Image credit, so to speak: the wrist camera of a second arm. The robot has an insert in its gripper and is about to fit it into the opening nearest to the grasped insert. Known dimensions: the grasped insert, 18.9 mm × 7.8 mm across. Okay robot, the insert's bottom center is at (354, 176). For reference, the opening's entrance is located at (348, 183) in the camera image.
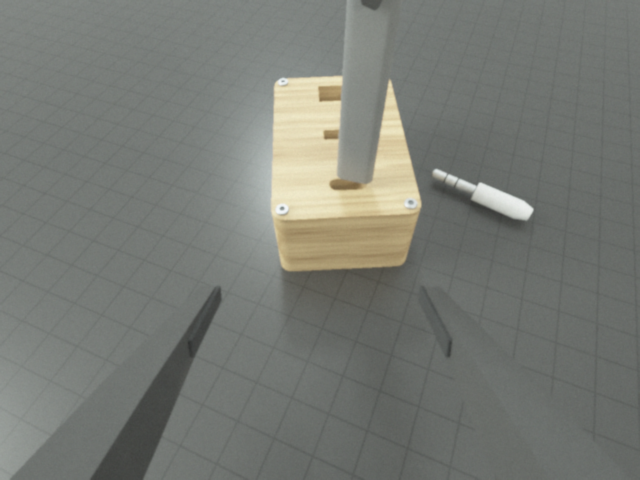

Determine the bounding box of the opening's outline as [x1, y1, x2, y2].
[329, 177, 366, 190]
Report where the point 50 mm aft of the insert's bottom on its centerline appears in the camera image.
(364, 88)
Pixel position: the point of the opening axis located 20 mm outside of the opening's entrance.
(349, 155)
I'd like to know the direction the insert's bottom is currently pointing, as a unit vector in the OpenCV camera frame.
[-0.01, 0.59, 0.81]
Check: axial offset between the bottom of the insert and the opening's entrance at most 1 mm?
No
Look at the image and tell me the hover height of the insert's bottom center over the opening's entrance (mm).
5.4 mm
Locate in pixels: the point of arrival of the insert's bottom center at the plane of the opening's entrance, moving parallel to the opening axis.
(353, 183)
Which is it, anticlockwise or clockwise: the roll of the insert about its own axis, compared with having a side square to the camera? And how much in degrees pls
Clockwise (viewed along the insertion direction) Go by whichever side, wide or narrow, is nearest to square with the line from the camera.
Clockwise, 8.1°
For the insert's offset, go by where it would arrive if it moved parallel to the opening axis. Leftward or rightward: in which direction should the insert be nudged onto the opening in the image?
Leftward
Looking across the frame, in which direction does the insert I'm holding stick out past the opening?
To the right.
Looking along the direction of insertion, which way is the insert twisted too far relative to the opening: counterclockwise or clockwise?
clockwise
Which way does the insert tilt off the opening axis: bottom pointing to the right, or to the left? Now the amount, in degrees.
Left, 1.6°
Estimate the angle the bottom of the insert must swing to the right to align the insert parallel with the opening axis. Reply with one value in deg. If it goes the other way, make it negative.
1.6
